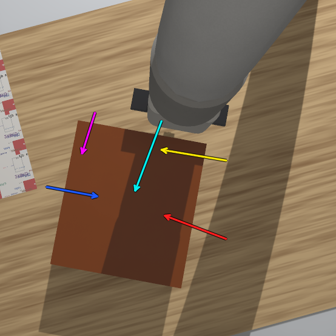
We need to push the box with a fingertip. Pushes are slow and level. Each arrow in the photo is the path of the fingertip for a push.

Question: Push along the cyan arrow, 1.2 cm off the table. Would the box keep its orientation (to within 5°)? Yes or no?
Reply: Yes
